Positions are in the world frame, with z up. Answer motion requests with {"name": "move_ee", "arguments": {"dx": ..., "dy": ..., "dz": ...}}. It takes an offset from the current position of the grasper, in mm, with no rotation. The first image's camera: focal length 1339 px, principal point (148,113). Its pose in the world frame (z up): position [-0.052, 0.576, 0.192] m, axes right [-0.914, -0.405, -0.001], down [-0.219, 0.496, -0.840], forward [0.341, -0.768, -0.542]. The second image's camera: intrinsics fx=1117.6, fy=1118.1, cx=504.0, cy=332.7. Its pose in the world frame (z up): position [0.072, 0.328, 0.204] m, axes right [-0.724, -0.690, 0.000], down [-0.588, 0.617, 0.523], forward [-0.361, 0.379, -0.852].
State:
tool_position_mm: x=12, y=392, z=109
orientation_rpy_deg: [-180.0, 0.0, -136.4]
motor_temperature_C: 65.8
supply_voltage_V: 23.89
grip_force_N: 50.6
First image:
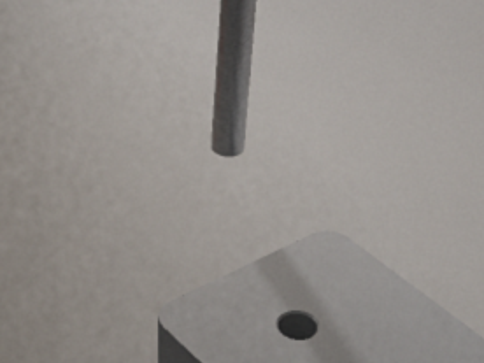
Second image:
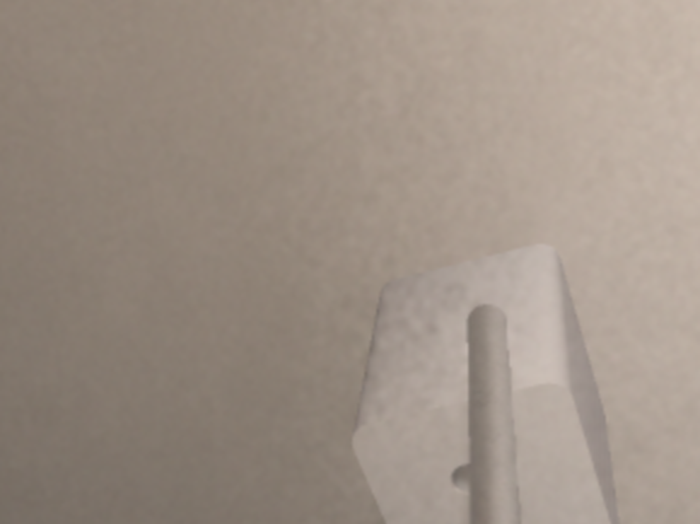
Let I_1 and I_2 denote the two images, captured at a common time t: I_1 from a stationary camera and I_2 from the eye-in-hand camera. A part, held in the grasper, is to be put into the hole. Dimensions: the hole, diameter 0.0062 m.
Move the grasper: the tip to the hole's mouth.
{"name": "move_ee", "arguments": {"dx": -23, "dy": 29, "dz": -9}}
